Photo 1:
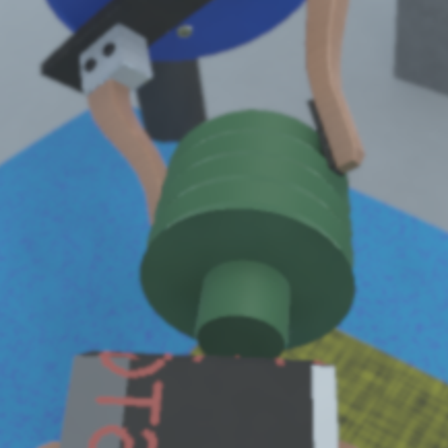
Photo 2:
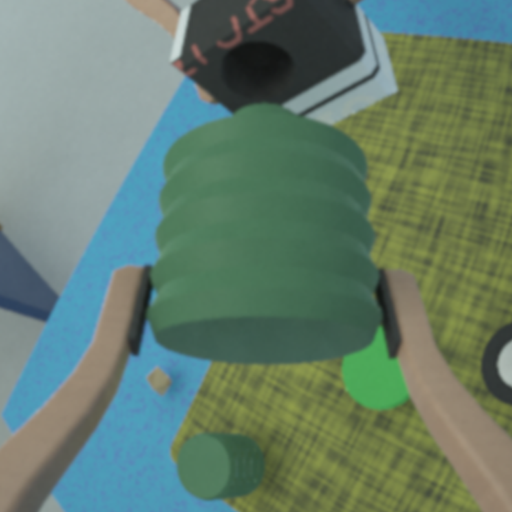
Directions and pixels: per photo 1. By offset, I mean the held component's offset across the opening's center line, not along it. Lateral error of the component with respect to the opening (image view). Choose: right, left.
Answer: Right
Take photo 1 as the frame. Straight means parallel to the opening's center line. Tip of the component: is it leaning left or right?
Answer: Left.
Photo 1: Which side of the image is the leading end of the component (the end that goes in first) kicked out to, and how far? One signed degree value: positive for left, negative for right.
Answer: 4°
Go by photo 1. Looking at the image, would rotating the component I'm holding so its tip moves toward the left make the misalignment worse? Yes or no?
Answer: Yes
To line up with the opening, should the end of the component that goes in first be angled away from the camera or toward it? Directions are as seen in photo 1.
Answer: away
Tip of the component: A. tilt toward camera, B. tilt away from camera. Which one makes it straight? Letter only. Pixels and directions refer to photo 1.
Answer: B
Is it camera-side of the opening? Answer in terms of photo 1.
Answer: No.
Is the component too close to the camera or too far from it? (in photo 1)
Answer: Too far
